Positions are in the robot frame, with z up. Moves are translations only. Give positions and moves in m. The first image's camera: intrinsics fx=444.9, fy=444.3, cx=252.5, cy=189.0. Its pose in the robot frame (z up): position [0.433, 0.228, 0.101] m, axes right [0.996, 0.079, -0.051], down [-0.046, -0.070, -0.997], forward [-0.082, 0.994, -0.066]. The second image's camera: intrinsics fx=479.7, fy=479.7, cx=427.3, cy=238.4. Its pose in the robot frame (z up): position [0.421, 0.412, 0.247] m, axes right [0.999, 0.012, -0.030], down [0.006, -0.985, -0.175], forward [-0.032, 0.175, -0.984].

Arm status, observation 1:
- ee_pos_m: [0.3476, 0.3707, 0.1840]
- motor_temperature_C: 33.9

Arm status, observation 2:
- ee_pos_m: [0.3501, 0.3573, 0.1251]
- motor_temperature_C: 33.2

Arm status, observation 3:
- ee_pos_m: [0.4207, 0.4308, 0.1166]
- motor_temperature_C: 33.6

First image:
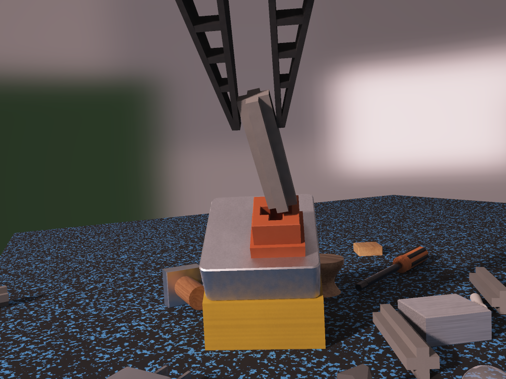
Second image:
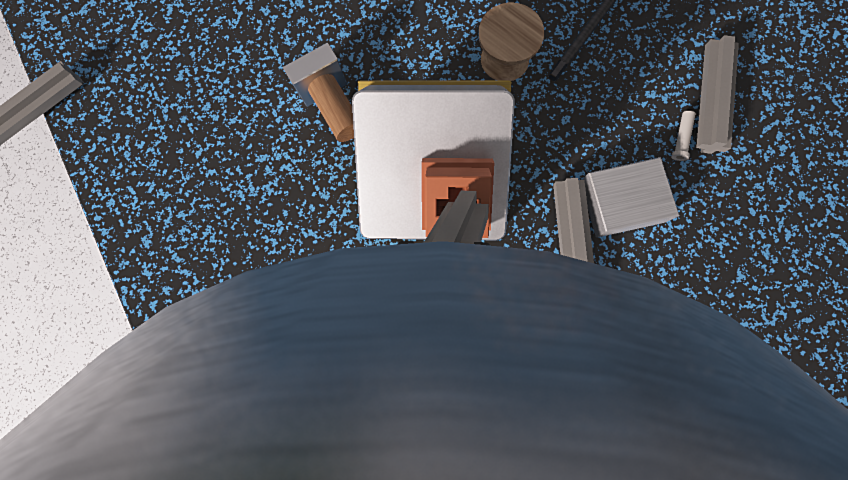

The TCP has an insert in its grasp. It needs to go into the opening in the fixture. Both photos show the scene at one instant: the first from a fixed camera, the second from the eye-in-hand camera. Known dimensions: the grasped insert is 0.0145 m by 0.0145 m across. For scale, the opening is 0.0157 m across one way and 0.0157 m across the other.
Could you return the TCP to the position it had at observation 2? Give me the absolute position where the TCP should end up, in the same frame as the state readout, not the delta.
[0.3501, 0.3573, 0.1251]
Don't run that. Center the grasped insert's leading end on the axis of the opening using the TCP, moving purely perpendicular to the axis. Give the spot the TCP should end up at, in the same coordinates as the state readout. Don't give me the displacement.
[0.4171, 0.4305, 0.1164]
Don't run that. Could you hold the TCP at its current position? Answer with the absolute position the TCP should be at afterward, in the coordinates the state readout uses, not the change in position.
[0.4207, 0.4308, 0.1166]
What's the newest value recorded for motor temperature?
33.6 C
